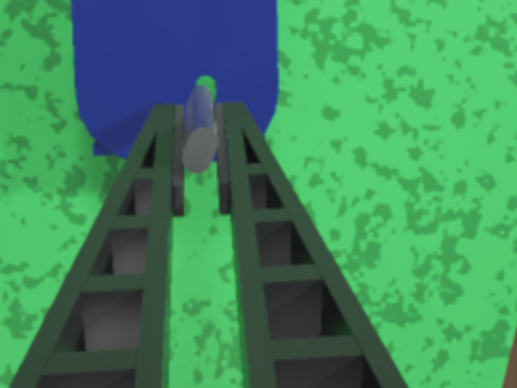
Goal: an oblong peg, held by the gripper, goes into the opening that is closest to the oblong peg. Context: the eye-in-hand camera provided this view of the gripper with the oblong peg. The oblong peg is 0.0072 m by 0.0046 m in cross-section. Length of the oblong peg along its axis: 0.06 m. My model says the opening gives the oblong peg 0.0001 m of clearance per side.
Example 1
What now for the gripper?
Tilt the oblong peg's tail end 4° to the left and 7° toward the bottom of the picture, pivoting on its tip. Roll it 23° anticlockwise, as seen from its tail end. Shift the oblong peg 1.3 mm to the right. Then push it straight in.

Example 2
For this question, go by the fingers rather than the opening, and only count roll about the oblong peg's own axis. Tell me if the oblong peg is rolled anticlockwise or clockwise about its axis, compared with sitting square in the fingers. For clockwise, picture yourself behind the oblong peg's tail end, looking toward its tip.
Clockwise
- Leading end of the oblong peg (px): [198, 99]
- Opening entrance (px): [205, 91]
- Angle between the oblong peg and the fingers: 21°

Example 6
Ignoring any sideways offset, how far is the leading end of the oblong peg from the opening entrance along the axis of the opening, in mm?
Can't tell exactly when looking along the axis: about 0 to 15 mm. A look from the side would help.
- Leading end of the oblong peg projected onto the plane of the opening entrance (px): [200, 92]
